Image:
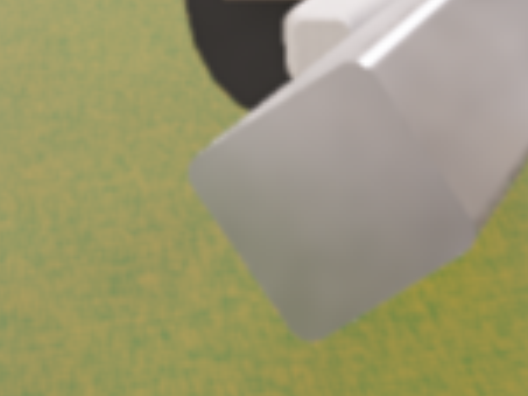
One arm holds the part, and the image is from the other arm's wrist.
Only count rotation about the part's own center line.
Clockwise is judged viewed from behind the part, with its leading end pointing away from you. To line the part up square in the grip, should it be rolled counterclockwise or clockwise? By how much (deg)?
29° counterclockwise
